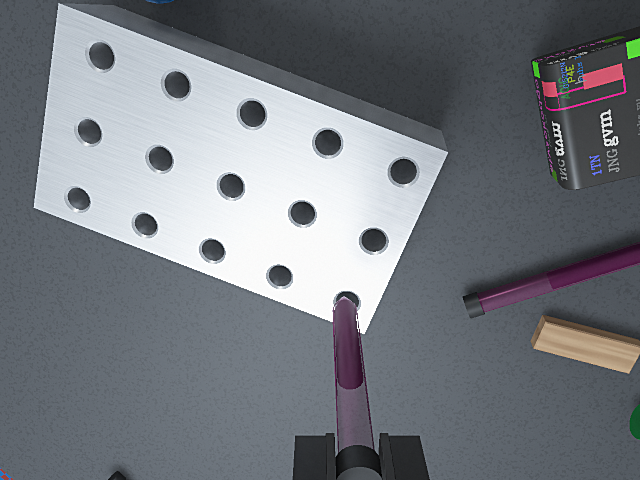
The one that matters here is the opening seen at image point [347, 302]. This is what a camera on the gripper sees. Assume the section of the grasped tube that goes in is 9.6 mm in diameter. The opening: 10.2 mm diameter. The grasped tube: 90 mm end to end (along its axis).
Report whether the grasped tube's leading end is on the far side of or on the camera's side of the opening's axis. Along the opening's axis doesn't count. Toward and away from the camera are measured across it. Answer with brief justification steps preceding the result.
Tip at [343, 299], opening at [347, 302]
Gap along the axis ≈ 16.7 mm
Pushed straight in, it lands at [348, 280]
Its miss has a component of 22.4 px towards the camera
Scale that way ≈ 2.05 px/mm
Offset = 22.4 / 2.05 = 10.9 mm
Answer: camera's side
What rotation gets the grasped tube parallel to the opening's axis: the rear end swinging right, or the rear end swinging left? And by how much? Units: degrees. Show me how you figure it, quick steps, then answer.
Tip at [343, 299]
50 mm back along its center line: [350, 379]
If it were straight, that would be at [326, 376]
The difference has a component of 23.6 px right
At about 3.23 px/mm, that's 23.6 / 3.23 = 7.3 mm
Its rear end leans asin(7.3 / 50) = 8° that way, so its tip points left
Answer: 8 deg left
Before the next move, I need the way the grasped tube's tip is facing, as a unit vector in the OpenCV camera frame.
[0.00, -0.40, 0.92]
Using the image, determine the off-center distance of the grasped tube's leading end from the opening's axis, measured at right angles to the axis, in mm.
11.0
